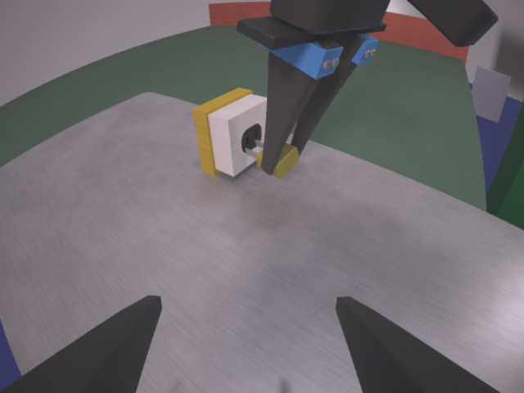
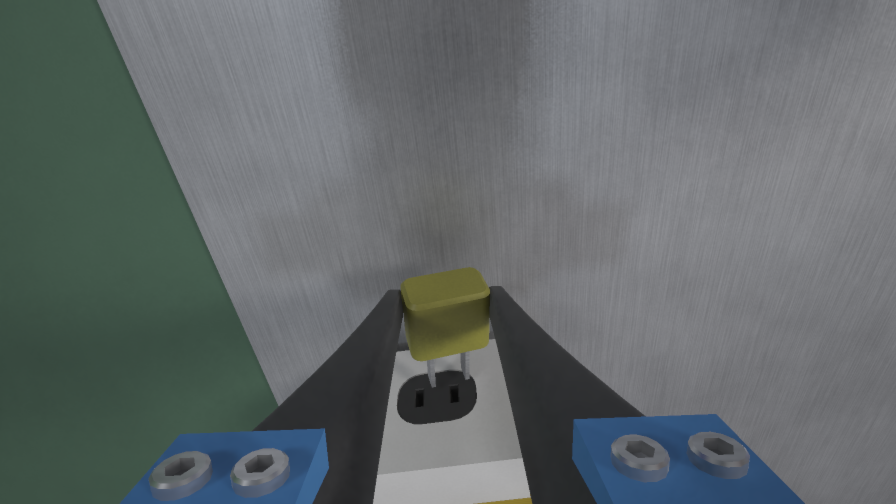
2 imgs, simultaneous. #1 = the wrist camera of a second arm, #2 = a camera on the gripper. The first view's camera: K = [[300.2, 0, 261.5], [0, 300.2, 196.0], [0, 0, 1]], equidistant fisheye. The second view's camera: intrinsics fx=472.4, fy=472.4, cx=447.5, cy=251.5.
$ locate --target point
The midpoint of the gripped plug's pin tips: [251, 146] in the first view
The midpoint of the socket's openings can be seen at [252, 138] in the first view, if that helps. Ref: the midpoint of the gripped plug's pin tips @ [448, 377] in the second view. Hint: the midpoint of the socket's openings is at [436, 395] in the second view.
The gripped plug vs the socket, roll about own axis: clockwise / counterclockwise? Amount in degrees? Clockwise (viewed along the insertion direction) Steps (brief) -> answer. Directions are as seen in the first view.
Across its tip, its midline runs from [245, 151] to [256, 142]
Matched to the socket, that would run from [245, 149] to [256, 143]
So it's rolled about 13° counterclockwise
Answer: 13 degrees counterclockwise

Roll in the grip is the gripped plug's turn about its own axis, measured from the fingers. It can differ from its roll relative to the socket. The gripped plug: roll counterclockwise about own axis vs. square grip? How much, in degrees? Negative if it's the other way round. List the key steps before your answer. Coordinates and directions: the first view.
Across its tip, its midline runs from [245, 151] to [256, 142]
Square in the fingers, that would run from [245, 149] to [256, 143]
So it's rolled about 14° counterclockwise
Answer: +14

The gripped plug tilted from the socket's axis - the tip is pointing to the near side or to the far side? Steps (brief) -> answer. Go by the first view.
Tip at [251, 146]
30 mm back along its center line: [277, 157]
If it were straight, that would be at [279, 156]
The difference has a component of 1.9 px to the near side
At about 0.58 px/mm, that's 1.9 / 0.58 = 3.3 mm
Its tail end leans asin(3.3 / 30) = 6° that way, so its tip points to the far side
Answer: far side

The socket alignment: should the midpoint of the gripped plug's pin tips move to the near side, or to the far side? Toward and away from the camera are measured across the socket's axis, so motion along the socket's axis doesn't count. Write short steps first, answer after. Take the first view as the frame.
The first view: tip at [251, 146], socket at [252, 138]
The second view: tip at [448, 377], socket at [436, 395]
Let g be the gap along the axis, d the offset away from the first view's camera, and s the offset downward in the first view
s ≈ 7.3 mm
In the first view it looks 1.6 mm out along the axis: 0.83 g + 0.56 d - 0.01 s = 1.6
In the second view it looks 5.8 mm across the axis (right is positive): -0.69 d + 0.72 s = 5.8
Solving: g = 2.5 mm, d = -0.8 mm
Answer: far side

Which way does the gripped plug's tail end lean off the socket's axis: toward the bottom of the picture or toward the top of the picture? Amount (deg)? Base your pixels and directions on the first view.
3 degrees down

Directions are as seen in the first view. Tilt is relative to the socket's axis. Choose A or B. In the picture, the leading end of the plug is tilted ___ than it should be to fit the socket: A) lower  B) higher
B

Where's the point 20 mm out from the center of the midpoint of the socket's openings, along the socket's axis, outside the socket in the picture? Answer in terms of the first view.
[270, 144]

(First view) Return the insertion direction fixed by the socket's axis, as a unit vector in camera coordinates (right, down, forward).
[-0.80, -0.36, 0.48]

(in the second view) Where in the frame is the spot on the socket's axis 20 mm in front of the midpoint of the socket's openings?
[427, 355]

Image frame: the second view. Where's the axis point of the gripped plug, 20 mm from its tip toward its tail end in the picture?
[446, 337]

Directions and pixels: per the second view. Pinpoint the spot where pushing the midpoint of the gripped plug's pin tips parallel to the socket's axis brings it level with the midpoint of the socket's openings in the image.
[449, 382]

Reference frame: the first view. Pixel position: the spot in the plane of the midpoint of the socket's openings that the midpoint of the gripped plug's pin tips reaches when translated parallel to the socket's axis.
[248, 145]
